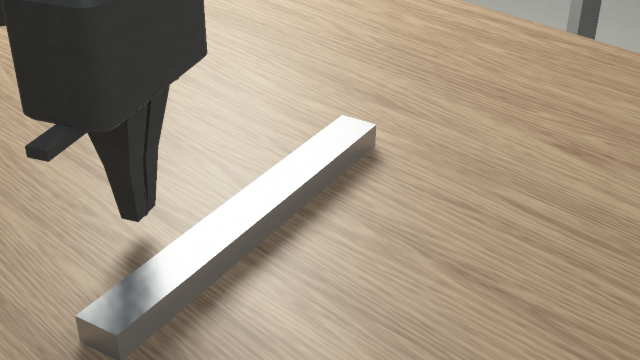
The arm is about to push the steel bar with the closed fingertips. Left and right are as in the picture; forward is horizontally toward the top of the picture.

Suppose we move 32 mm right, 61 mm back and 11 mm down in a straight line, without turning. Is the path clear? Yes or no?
No
